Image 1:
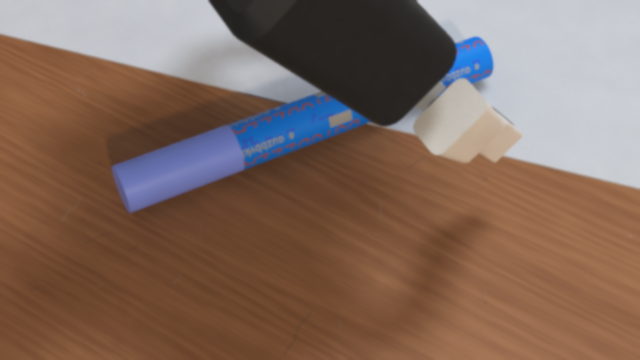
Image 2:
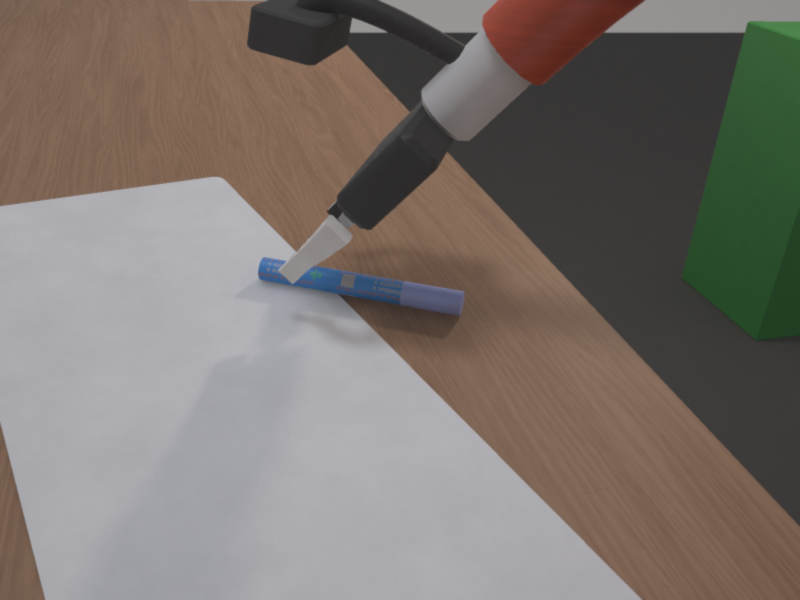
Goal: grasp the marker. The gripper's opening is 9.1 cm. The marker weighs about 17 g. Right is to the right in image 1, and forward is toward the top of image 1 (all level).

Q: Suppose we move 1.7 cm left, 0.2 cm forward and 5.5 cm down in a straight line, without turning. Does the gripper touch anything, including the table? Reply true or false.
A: true
